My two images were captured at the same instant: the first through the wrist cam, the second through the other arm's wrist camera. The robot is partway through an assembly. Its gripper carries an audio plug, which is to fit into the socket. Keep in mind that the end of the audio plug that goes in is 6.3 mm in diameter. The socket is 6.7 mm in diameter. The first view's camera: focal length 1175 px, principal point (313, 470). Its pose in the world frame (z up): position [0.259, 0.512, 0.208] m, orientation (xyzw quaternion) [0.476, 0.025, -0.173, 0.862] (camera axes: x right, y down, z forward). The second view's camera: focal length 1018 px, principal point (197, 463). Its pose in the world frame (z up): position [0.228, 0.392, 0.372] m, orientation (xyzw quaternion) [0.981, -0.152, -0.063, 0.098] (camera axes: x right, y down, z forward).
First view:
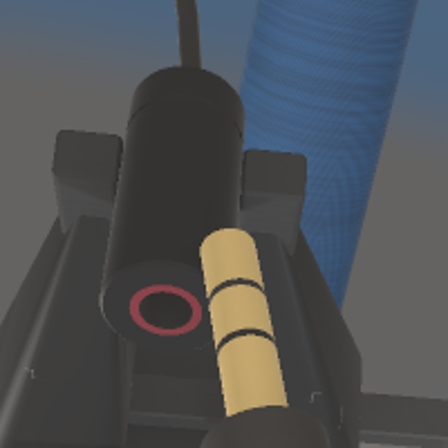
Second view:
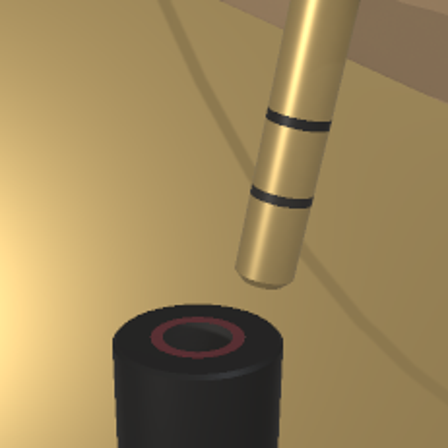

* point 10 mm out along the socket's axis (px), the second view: (197, 236)

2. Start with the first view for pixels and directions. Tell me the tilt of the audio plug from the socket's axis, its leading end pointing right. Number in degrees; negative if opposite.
-10.1
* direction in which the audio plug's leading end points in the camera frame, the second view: [-0.18, 0.85, 0.50]

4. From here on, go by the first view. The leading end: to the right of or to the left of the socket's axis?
right
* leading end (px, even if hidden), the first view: (226, 243)
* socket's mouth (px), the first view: (165, 310)
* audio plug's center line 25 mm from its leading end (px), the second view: (318, 30)
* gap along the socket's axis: 0.5 mm
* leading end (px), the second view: (262, 281)

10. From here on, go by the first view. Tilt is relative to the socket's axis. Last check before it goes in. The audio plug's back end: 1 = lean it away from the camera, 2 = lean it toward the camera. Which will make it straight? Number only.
1

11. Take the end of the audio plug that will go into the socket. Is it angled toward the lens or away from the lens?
Away from the lens

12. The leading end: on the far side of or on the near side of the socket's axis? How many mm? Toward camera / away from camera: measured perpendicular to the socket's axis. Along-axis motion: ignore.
near side, 12.8 mm

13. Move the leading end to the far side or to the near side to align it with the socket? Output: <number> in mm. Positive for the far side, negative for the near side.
12.8
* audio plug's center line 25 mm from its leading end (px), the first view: (257, 409)
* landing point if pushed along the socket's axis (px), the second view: (262, 285)
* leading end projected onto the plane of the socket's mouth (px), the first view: (227, 240)
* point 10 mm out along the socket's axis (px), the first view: (158, 372)
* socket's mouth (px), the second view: (197, 336)

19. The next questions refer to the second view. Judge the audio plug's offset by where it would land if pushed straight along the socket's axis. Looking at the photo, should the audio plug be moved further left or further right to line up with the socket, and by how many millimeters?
Further left, 6.4 mm
